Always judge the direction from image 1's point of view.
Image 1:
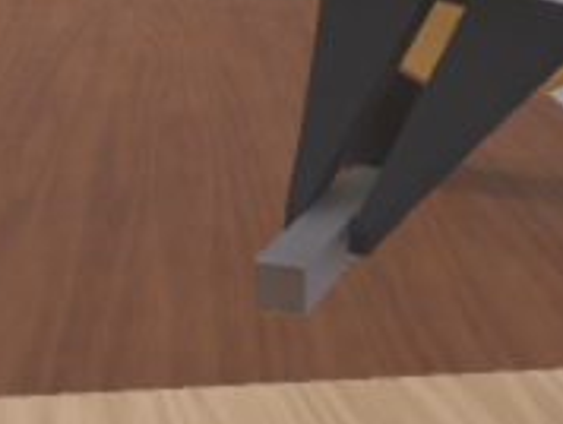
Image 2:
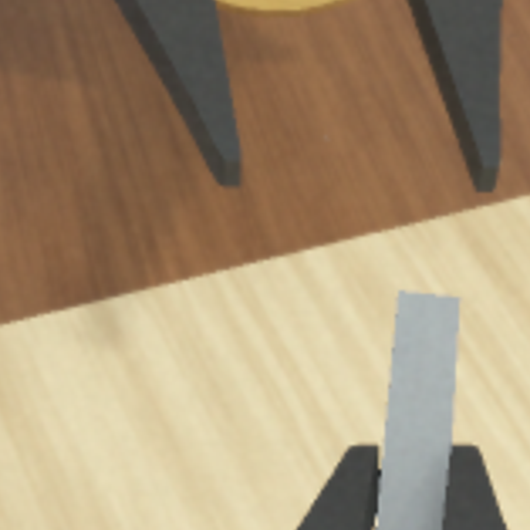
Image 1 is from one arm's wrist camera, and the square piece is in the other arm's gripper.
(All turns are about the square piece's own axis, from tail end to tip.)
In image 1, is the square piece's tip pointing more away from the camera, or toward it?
toward

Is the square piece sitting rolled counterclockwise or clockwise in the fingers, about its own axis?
counterclockwise
